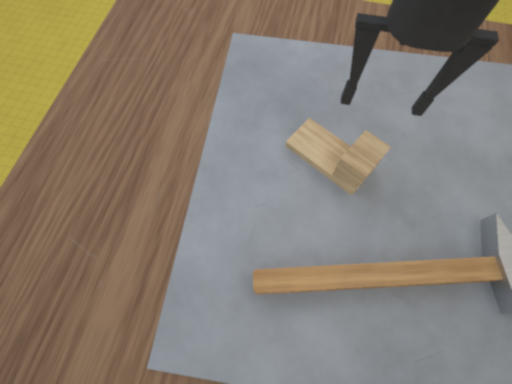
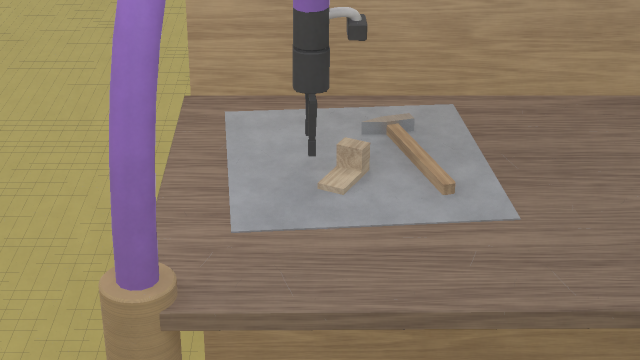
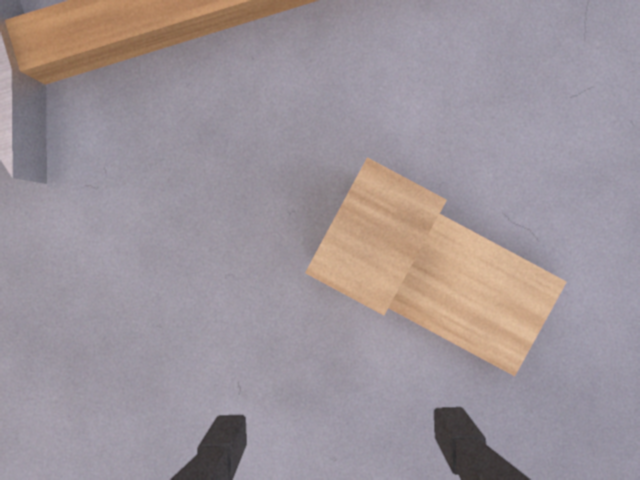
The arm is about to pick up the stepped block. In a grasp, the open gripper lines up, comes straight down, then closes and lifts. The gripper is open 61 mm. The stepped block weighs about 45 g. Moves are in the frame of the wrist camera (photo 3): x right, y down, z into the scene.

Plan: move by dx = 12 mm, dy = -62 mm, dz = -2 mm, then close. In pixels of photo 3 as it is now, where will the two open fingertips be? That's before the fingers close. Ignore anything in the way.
(283, 242) and (473, 234)

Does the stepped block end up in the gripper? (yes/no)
yes

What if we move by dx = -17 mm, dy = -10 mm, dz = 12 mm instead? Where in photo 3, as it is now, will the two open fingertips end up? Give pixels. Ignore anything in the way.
(203, 388) and (377, 382)

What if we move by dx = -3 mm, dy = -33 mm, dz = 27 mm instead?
(249, 316) and (409, 310)

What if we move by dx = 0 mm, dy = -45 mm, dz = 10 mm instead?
(251, 289) and (427, 282)
